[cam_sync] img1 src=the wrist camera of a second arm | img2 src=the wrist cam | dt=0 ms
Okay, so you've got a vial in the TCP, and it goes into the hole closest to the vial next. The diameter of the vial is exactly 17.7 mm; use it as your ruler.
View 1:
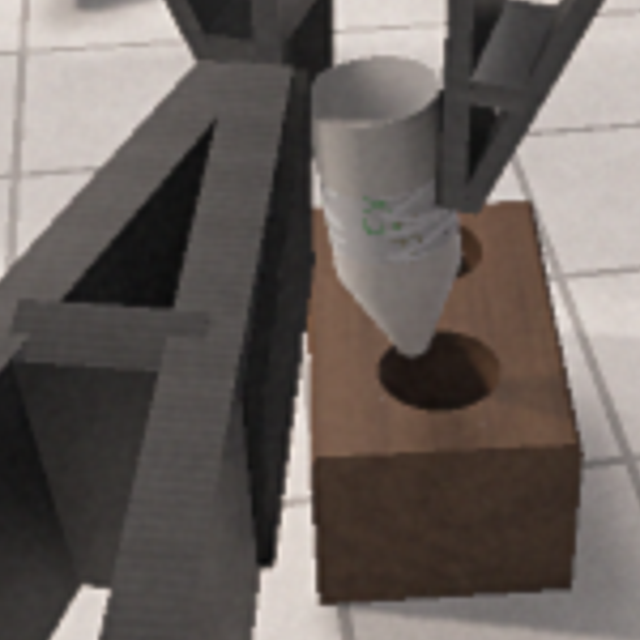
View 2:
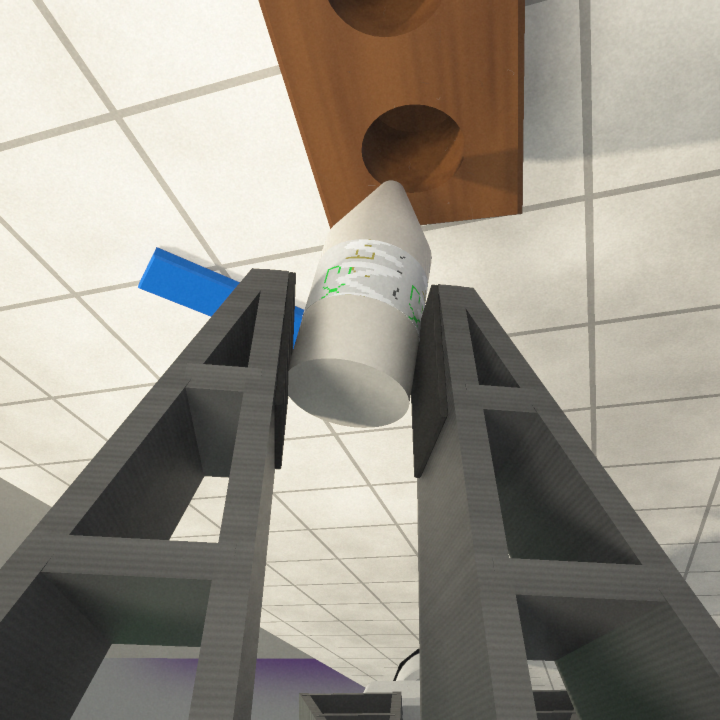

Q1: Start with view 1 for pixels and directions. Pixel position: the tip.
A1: (413, 345)
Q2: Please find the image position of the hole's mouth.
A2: (439, 369)
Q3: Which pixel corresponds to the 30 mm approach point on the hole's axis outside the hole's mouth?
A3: (440, 206)
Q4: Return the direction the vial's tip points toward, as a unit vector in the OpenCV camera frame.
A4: [0.07, 0.78, 0.62]
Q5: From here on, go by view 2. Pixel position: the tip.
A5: (392, 190)
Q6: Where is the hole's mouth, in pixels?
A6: (413, 151)
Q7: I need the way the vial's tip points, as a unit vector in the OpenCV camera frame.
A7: [0.18, -0.81, 0.56]
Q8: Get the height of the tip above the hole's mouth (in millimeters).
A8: 7.0
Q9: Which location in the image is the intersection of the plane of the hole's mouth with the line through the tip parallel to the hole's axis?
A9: (393, 165)
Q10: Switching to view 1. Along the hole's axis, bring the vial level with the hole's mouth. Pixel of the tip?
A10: (413, 381)
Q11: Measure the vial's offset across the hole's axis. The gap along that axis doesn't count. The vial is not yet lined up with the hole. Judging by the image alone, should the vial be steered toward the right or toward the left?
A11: Toward the right
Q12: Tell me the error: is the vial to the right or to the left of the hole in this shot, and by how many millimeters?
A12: To the left, 3.8 millimeters
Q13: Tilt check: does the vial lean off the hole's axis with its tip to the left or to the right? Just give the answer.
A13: right
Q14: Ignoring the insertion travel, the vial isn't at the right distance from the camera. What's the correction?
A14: Move it farther from the camera.
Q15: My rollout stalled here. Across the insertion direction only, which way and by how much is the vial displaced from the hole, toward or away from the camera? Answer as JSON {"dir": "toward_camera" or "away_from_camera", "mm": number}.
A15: {"dir": "toward_camera", "mm": 2.7}
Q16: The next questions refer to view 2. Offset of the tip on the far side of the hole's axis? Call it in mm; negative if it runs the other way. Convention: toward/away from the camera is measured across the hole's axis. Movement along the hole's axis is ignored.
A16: 3.1
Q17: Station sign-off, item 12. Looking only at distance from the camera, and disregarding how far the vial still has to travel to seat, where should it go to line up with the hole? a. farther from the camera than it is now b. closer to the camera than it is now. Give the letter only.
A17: b
